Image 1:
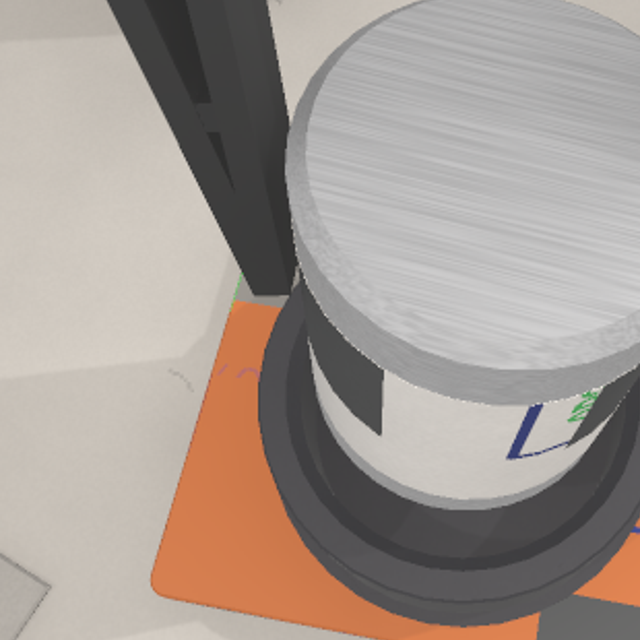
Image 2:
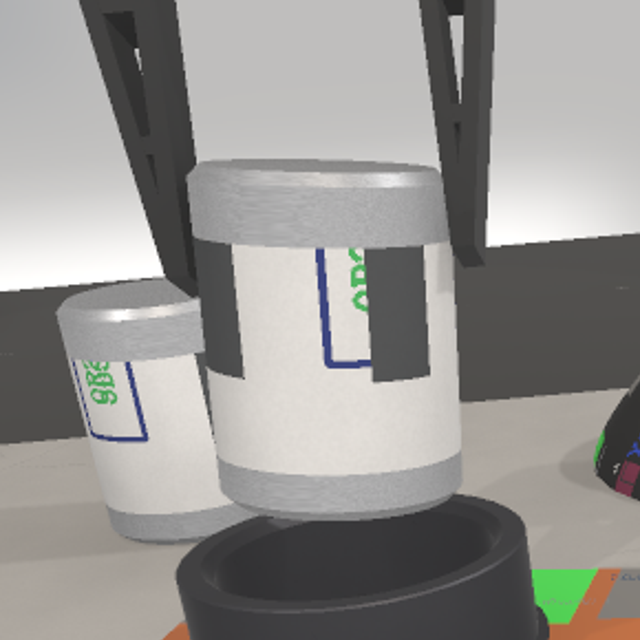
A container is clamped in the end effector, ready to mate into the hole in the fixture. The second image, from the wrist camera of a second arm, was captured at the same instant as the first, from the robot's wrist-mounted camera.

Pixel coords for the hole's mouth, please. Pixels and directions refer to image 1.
(463, 383)
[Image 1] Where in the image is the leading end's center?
(462, 364)
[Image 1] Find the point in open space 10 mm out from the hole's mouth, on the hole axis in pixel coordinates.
(462, 363)
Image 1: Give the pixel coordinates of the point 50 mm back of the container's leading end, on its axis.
(505, 183)
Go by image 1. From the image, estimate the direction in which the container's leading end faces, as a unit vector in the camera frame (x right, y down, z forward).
[-0.08, 0.49, 0.87]
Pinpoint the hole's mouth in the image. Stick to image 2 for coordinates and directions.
(354, 544)
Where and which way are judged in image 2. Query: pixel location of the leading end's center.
(344, 493)
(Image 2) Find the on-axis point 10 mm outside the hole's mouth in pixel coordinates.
(344, 493)
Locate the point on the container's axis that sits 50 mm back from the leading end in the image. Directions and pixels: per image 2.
(322, 205)
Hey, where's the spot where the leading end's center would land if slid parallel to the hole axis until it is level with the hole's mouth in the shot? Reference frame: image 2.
(354, 545)
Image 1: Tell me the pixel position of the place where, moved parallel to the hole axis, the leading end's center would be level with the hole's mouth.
(462, 383)
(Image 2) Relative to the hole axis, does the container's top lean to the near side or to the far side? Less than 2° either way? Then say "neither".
Far side
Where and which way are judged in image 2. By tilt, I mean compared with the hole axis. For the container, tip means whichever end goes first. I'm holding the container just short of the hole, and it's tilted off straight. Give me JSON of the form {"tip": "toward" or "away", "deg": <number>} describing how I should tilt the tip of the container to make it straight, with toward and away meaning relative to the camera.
{"tip": "away", "deg": 2}
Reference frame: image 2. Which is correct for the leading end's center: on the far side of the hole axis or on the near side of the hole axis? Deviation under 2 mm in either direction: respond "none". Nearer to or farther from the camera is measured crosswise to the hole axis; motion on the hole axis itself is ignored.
none
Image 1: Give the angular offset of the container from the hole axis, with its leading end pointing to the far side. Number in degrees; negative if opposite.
-4
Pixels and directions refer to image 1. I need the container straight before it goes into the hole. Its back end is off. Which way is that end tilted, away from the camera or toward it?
Away from the camera.
